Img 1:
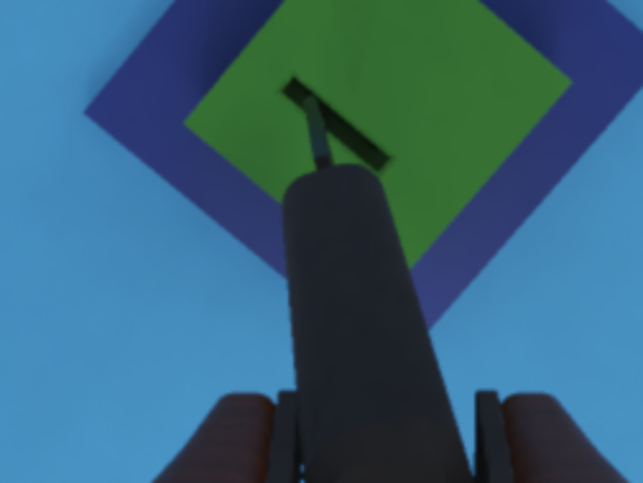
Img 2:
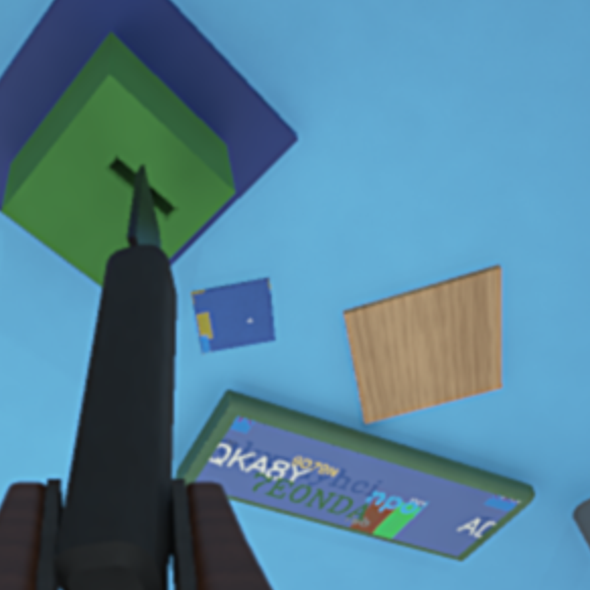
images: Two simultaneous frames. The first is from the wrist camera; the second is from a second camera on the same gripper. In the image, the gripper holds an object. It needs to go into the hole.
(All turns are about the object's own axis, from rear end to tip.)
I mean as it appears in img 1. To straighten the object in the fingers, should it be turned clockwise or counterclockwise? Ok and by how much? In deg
15 degrees clockwise

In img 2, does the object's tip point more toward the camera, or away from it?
Away
